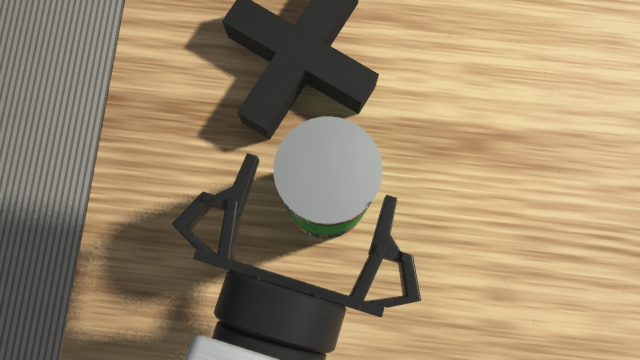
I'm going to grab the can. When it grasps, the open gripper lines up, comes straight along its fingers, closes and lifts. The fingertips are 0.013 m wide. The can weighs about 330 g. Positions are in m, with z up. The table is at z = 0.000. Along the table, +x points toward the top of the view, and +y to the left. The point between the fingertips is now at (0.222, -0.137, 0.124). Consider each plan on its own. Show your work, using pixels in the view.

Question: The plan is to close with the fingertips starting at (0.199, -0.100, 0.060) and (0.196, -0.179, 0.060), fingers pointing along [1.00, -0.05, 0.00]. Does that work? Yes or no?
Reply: Open fingertips: (269, 225) and (382, 230)
Their height above the table: 0.060 m
Way in: clear.
The fingers overlap it by 0.004 m from their tips.
They meet a corner or a slope.
That's too steep for friction to hold.
Answer: No

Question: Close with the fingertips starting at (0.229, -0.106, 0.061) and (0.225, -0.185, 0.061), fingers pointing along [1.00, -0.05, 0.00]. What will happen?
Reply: Open fingertips: (277, 183) and (389, 188)
Their height above the table: 0.061 m
Way in: clear.
The fingers overlap it by 0.033 m from their tips.
Width at the pads: 0.065 m
Once gripped, the pads press on it head-on.
Weight: about 330 g
Center of mass: (326, 185)
The pads can hold that.
Answer: It's held firmly, and lifts cleanly.

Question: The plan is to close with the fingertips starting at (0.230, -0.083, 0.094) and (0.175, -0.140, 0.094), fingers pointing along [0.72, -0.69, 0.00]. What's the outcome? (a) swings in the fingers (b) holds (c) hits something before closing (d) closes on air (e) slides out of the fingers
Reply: Open fingertips: (239, 172) and (326, 257)
Their height above the table: 0.094 m
Way in: clear.
Between the pads: nothing. They close 0.005 m short of it.
Answer: d

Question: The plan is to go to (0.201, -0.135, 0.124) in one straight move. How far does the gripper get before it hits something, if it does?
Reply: Path of the gripper's tip: (321, 177) to (318, 211)
Height above the table: 0.124 m to 0.124 m
Nothing is in the way.
Answer: All the way

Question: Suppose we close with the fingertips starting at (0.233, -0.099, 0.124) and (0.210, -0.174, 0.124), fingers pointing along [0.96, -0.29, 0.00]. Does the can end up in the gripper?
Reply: Open fingertips: (258, 158) and (385, 196)
Their height above the table: 0.124 m
Way in: clear.
The fingers overlap it by 0.027 m from their tips.
Width at the pads: 0.063 m
Once gripped, the pads press on it about 10° from head-on.
Weight: about 330 g
Center of mass: (326, 185)
The pads can hold that.
Answer: Yes.
